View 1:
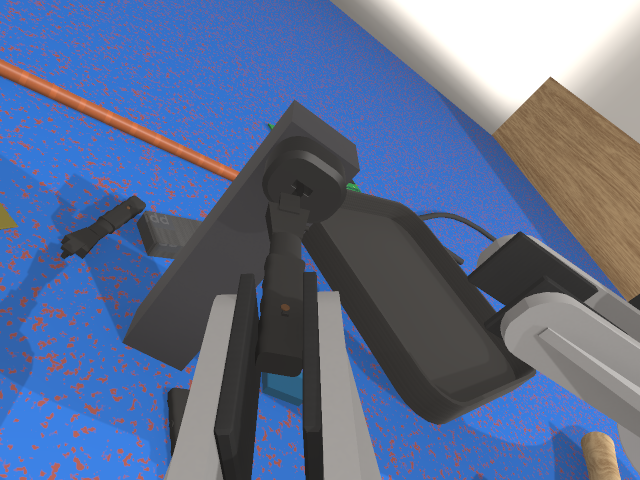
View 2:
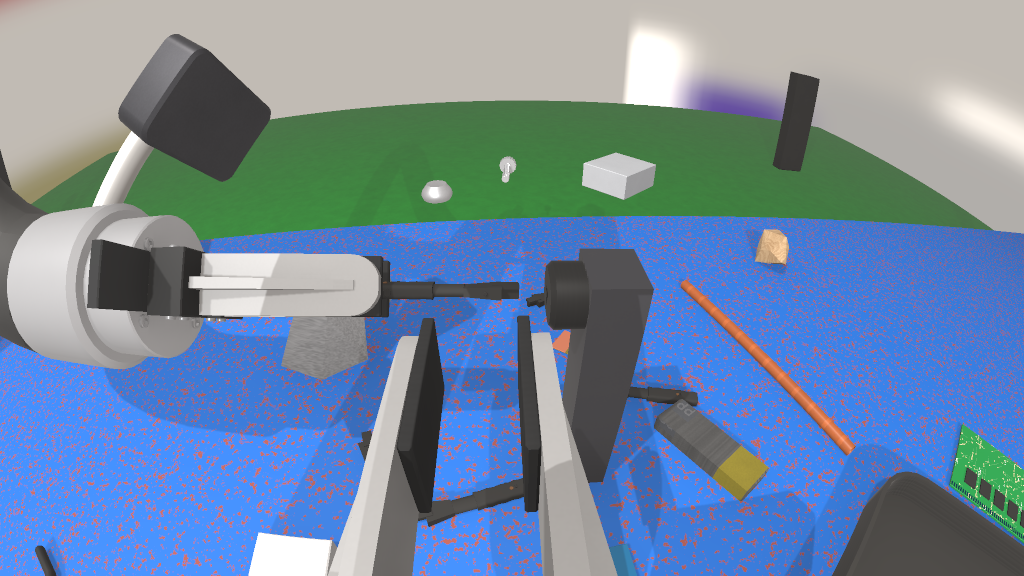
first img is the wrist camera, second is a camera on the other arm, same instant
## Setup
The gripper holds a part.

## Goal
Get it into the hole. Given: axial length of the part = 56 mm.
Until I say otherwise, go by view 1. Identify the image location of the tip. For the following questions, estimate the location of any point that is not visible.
(288, 202)
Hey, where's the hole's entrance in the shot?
(298, 192)
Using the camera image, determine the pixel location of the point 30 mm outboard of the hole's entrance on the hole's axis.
(294, 255)
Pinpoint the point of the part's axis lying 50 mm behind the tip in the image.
(280, 340)
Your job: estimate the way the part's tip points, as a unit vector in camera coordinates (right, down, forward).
[-0.03, -0.54, 0.84]
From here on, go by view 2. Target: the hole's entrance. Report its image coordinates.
(546, 296)
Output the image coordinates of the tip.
(518, 290)
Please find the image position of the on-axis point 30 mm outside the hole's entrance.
(453, 296)
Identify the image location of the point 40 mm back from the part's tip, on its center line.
(397, 290)
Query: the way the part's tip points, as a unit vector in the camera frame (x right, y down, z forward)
[1.00, 0.01, 0.05]
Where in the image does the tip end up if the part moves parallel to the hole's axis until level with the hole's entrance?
(546, 290)
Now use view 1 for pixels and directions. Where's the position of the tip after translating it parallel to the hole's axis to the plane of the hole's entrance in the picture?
(289, 186)
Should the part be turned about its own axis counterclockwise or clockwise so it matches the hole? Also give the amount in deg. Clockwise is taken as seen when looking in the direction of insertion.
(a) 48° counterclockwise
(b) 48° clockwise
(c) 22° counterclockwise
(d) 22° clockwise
d
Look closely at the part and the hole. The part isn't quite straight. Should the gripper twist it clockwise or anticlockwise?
clockwise
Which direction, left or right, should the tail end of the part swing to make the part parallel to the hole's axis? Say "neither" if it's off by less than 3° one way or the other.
neither
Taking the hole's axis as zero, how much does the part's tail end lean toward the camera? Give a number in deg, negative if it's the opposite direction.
+1
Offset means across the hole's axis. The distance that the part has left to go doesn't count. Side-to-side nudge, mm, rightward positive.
3 mm
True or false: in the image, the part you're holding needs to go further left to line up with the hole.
False
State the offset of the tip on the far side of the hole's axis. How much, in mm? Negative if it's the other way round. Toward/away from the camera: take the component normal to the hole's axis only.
-2
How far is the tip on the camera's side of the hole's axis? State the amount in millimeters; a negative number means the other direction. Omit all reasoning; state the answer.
+2
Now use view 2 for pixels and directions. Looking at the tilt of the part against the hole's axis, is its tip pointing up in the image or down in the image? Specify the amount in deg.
0°
